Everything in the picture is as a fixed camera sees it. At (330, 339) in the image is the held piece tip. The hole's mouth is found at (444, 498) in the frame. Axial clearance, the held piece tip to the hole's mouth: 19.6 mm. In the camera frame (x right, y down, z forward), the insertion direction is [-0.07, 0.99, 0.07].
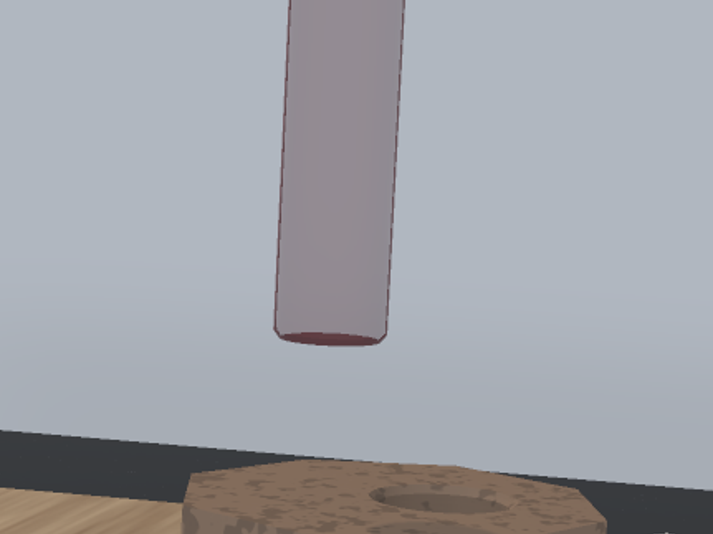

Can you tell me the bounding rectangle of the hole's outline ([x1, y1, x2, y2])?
[377, 486, 510, 511]
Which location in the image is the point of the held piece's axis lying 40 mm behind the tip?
(345, 31)
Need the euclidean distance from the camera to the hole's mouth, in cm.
22.4 cm
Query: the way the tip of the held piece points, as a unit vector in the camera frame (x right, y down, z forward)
[-0.07, 0.99, 0.11]
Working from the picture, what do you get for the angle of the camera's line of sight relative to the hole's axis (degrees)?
79 degrees
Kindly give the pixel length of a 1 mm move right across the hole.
7.7
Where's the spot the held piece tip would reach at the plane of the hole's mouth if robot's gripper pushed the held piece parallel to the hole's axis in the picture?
(320, 486)
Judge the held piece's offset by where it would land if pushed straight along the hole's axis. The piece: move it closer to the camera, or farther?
Closer
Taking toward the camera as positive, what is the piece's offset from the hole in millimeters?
-3.6 mm
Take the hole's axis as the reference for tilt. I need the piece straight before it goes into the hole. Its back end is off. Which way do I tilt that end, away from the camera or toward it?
Away from the camera.
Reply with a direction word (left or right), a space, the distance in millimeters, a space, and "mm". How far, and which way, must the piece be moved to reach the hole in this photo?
right 16.2 mm
